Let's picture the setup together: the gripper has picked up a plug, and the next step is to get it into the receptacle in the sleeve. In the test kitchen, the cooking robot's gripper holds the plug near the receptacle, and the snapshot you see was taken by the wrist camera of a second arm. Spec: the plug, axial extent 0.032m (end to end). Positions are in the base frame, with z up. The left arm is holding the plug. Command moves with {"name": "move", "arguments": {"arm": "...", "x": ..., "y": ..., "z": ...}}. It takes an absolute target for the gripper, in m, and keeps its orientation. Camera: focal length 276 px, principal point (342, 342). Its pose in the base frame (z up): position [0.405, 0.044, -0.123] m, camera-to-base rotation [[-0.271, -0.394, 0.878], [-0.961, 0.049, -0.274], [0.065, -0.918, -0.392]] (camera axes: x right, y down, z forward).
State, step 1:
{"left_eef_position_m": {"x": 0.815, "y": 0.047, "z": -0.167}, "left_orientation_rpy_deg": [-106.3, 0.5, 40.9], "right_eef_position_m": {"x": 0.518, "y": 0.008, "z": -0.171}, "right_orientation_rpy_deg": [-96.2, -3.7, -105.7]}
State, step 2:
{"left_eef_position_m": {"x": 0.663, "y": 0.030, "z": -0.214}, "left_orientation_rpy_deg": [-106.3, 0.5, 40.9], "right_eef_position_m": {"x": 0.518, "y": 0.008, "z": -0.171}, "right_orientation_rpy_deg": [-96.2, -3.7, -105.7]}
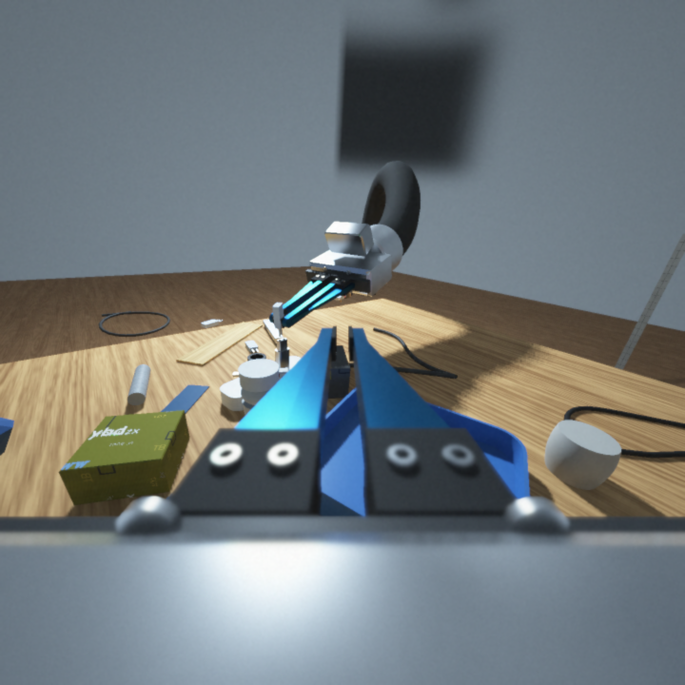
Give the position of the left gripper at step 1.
{"x": 0.815, "y": 0.047, "z": -0.167}
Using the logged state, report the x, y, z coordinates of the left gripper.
{"x": 0.663, "y": 0.030, "z": -0.214}
